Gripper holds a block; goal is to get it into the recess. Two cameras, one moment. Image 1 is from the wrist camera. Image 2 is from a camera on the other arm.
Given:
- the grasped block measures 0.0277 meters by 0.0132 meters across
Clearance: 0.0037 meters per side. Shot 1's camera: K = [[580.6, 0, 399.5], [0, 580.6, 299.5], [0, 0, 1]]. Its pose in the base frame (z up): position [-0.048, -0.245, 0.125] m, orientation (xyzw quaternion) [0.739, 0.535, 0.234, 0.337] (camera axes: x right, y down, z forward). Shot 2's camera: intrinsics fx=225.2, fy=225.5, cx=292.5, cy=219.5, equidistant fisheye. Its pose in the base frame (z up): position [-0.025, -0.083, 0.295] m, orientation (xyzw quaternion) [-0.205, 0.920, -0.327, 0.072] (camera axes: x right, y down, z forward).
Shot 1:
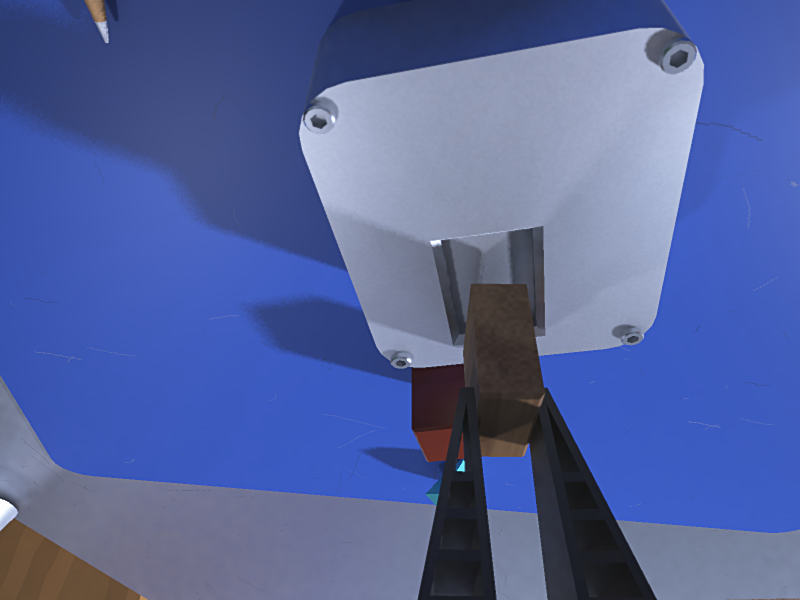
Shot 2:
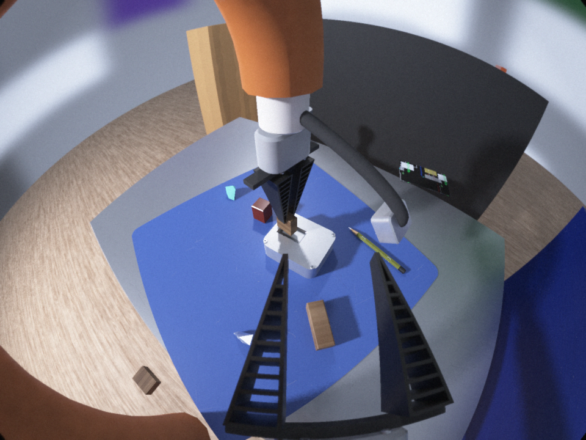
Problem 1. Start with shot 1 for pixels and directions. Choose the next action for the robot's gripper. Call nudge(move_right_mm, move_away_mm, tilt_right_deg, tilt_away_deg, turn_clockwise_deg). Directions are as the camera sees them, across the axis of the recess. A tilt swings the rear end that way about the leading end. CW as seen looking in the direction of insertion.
nudge(1.0, -9.3, 0, 0, -10)
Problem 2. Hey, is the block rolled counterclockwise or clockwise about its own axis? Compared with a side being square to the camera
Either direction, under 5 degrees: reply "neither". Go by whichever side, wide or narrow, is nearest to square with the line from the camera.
Clockwise
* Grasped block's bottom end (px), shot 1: (492, 317)
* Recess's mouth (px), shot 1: (493, 292)
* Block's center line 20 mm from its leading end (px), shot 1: (499, 384)
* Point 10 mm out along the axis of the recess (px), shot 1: (496, 324)
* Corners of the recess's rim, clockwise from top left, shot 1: (440, 246), (534, 233), (537, 332), (459, 340)
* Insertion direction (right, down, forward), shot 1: [0.01, -0.75, 0.66]
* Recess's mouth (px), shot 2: (292, 232)
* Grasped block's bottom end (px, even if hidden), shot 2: (287, 228)
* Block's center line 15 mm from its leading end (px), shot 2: (286, 222)
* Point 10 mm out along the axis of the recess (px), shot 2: (292, 227)
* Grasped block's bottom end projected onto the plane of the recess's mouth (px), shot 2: (287, 228)
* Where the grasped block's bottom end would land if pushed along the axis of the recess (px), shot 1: (492, 317)
